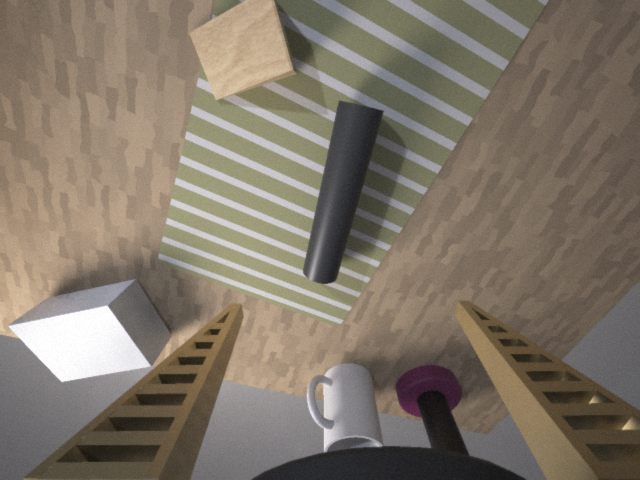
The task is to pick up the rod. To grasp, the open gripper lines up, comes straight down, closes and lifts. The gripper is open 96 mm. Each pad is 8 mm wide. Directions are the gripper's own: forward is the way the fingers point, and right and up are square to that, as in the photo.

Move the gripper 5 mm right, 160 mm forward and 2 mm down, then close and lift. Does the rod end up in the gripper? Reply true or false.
true

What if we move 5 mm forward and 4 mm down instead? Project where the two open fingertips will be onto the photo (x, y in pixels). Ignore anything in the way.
(246, 309) and (450, 307)

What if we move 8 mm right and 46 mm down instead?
(270, 378) and (455, 376)
